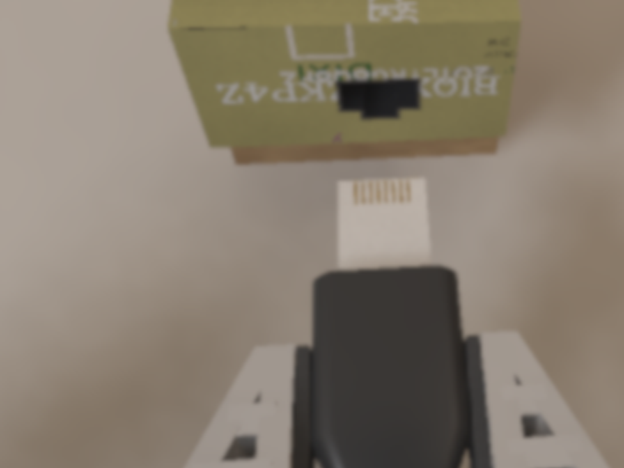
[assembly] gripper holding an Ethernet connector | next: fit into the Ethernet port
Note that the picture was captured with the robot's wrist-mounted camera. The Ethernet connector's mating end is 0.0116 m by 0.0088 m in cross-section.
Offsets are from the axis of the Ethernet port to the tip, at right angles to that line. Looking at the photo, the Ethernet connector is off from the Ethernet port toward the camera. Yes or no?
Yes
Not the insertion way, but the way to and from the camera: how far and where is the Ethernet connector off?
4 mm too close to the camera
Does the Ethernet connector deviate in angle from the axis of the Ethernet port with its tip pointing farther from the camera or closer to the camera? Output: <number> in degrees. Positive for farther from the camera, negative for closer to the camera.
0
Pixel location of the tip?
(382, 191)
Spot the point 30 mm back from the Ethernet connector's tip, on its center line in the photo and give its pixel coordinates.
(391, 404)
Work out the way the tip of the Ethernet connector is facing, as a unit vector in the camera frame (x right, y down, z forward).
[-0.11, -0.83, 0.54]
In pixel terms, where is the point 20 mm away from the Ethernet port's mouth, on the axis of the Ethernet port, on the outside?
(382, 206)
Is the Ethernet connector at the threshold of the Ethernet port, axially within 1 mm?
No
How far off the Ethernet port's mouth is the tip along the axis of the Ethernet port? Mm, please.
20 mm
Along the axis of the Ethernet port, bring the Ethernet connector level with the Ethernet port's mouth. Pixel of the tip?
(378, 78)
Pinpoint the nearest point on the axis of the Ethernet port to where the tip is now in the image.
(382, 206)
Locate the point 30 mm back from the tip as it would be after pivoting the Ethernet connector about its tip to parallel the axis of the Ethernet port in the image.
(389, 404)
